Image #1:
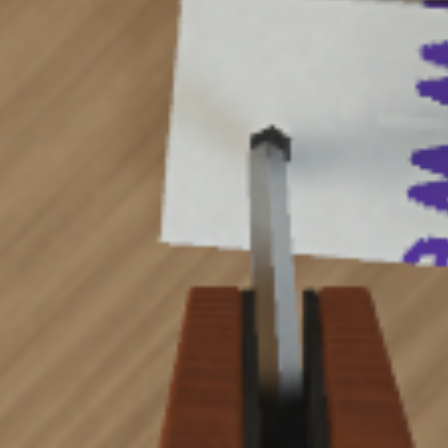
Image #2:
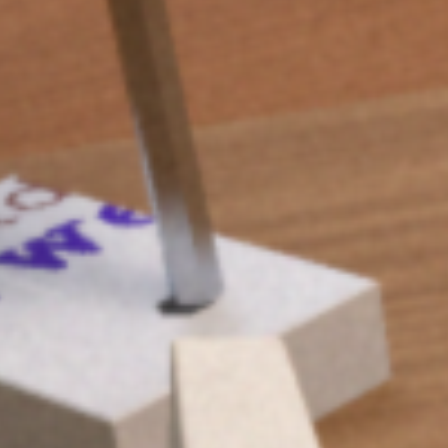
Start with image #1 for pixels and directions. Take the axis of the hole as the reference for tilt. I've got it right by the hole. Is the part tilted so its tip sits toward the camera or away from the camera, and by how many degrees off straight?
Tip away from the camera, 2.8°

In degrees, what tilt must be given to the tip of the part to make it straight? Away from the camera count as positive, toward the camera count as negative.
-2.8°

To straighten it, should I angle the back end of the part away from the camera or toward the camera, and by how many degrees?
Away from the camera, 2.8 degrees

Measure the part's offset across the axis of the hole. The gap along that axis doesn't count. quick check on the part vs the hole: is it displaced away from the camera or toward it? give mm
away from the camera, 1.3 mm

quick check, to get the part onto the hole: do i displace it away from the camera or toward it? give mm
toward the camera, 1.3 mm

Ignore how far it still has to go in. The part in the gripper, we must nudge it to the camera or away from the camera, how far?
To the camera, 1.3 mm.
